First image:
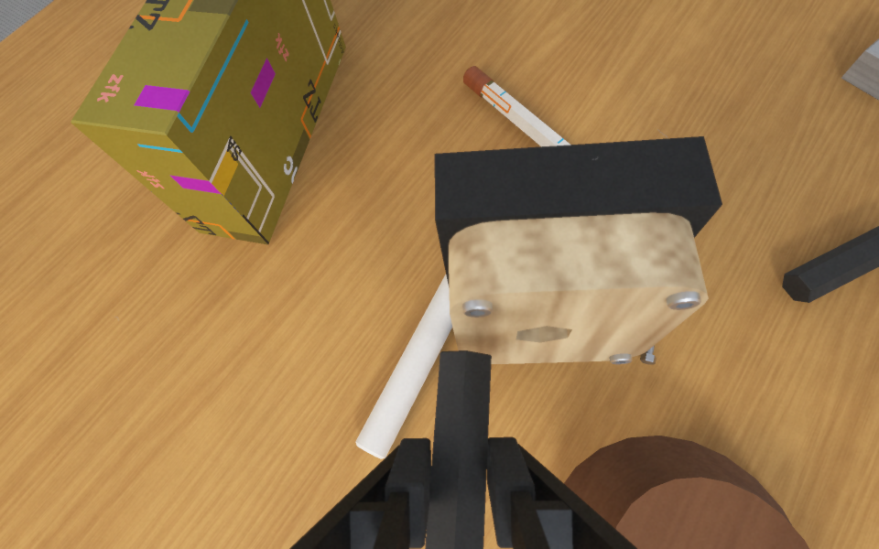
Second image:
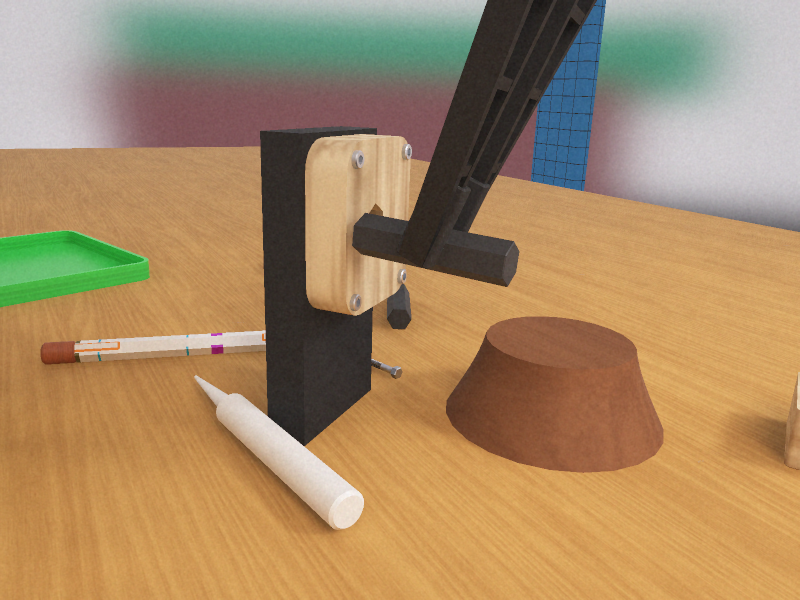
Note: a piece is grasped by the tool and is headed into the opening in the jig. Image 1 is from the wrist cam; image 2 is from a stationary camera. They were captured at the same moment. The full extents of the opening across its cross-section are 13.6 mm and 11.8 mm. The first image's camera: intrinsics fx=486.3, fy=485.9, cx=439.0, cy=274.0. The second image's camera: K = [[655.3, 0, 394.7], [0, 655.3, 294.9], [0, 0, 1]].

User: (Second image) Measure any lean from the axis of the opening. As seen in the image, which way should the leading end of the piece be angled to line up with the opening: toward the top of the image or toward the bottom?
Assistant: bottom
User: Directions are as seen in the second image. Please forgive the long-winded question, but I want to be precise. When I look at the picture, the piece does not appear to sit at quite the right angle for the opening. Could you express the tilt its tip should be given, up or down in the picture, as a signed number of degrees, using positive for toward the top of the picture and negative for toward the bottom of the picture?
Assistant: -4°
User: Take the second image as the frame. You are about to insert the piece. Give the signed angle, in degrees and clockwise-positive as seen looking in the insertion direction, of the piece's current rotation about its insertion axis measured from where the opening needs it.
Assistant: +3°
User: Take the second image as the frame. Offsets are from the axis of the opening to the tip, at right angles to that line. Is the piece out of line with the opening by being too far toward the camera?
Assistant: Yes
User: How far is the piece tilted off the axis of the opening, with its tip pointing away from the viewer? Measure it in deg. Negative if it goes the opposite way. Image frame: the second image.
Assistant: 4
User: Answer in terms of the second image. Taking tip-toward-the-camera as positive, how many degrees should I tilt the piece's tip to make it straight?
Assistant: 4 degrees
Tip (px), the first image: [465, 355]
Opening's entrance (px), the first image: [543, 334]
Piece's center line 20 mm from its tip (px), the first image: [460, 450]
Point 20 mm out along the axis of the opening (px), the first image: [552, 427]
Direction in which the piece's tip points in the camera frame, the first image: [0.08, -0.94, 0.34]
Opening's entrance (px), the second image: [374, 223]
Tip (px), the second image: [362, 233]
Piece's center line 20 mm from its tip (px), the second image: [420, 245]
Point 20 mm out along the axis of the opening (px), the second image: [431, 230]
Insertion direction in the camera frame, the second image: [-0.91, -0.15, 0.39]
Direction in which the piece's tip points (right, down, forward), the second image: [-0.87, -0.22, 0.45]
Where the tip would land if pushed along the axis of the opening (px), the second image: [349, 231]
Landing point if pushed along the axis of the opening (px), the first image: [465, 336]
